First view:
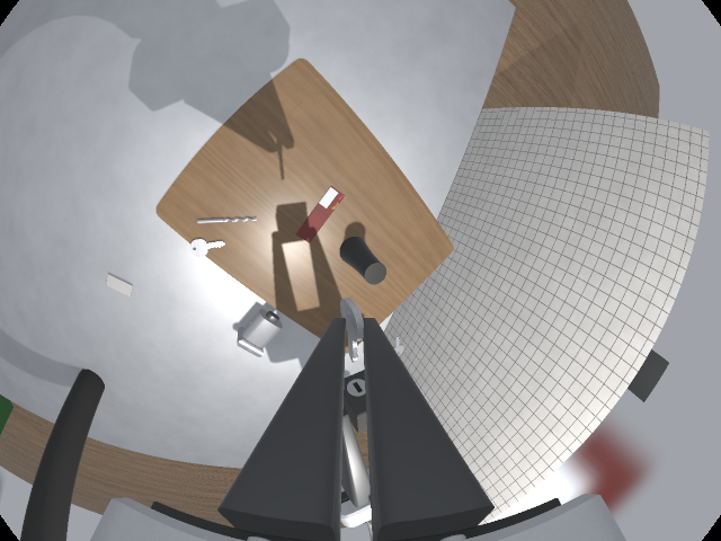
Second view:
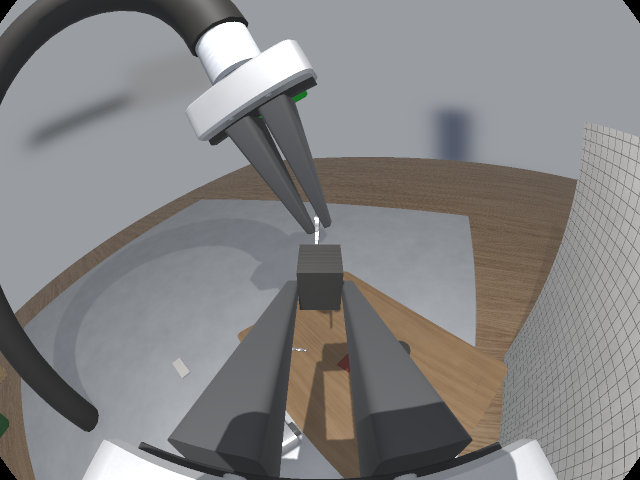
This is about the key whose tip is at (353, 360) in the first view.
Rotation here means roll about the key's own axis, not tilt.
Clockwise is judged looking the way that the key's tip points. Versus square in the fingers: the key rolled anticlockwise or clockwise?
Anticlockwise

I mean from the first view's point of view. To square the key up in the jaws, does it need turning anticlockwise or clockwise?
Clockwise

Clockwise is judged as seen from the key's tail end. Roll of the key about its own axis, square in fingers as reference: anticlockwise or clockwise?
Anticlockwise

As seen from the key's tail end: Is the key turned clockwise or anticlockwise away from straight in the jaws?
Anticlockwise
